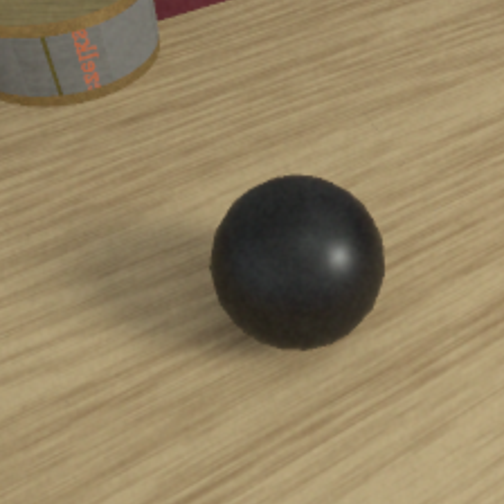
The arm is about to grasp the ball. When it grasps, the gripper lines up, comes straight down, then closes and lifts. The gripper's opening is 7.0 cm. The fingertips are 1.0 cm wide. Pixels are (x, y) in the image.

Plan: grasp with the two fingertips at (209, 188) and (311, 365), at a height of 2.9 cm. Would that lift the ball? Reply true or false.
true
